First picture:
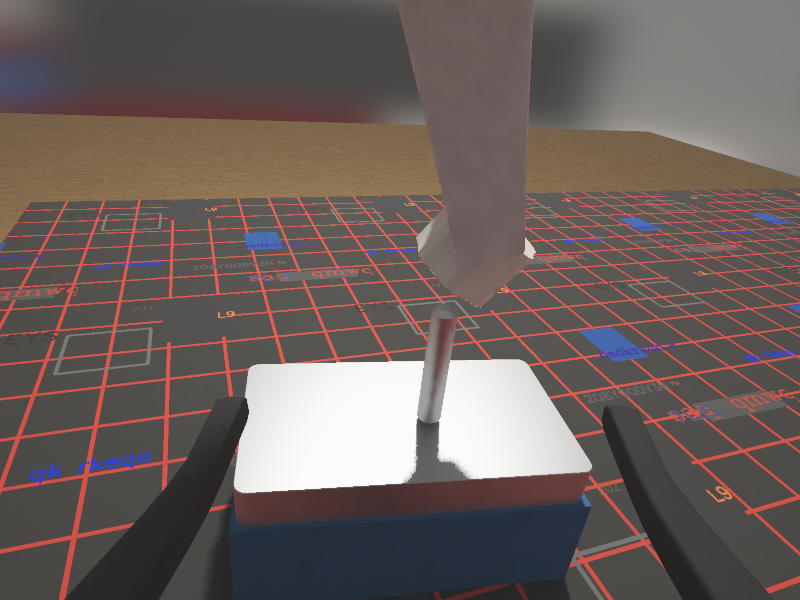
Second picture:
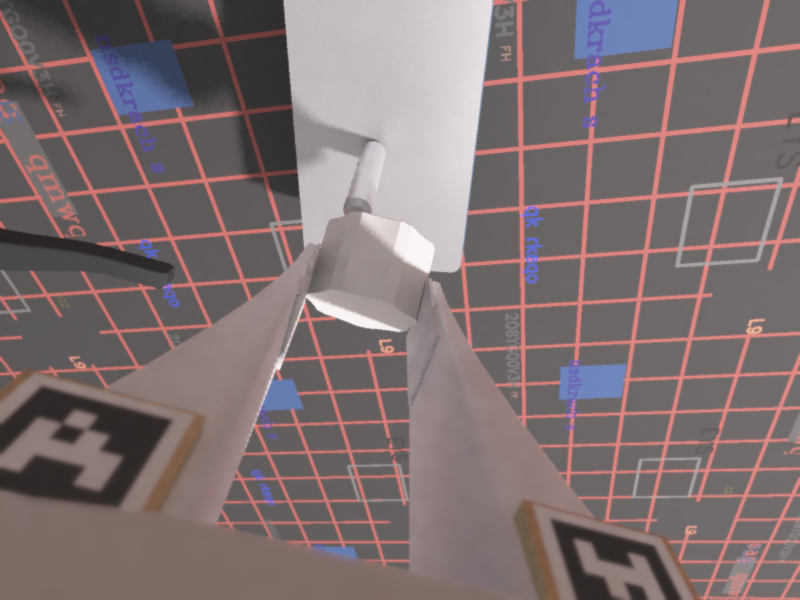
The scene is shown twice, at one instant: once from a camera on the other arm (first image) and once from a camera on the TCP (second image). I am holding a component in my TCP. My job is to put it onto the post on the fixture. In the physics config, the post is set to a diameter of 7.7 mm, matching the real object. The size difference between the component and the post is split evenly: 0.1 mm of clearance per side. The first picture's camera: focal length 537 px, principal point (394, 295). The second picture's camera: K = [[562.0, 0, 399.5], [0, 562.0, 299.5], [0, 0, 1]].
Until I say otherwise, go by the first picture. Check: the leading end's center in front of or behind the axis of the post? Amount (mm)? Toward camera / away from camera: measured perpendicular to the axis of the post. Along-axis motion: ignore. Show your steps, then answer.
The first picture: leading end at (450, 271), post at (445, 307)
The second picture: leading end at (381, 238), post at (356, 213)
Let g be the gap along the axis, d the offset away from the first picture's camera, and s the offset to the right in the first picture
s ≈ 0.0 mm
In the first picture it looks 10.7 mm out along the axis: 0.88 g + 0.47 d = 10.7
In the second picture it looks 7.8 mm across the axis (right is positive): 1.0 d - 0.07 s = 7.8
Solving: g = 8.0 mm, d = 7.8 mm
Answer: behind, 7.8 mm
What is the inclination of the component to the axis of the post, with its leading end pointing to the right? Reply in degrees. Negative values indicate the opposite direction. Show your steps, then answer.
Leading end at (450, 271)
10 mm back along its center line: (474, 247)
If it were straight, that would be at (455, 239)
The difference has a component of 20.1 px to the right
At about 3.55 px/mm, that's 20.1 / 3.55 = 5.7 mm
Its rear end leans asin(5.7 / 10) = 35° that way, so its leading end points to the left
Answer: -35
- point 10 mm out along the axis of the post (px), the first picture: (450, 275)
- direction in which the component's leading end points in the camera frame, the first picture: [-0.64, 0.65, 0.41]
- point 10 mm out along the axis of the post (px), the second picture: (351, 232)
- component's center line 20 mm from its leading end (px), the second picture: (361, 311)
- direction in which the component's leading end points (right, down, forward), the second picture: [0.23, -0.92, 0.31]
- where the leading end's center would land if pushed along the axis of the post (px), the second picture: (384, 223)
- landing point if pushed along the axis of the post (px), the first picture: (447, 295)
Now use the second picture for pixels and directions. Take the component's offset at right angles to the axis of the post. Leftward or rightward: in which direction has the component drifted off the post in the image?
Rightward
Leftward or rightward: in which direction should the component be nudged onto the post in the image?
Leftward
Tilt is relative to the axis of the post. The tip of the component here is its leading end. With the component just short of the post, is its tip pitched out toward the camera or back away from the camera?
Out toward the camera
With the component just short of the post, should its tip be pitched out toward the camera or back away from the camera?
Back away from the camera
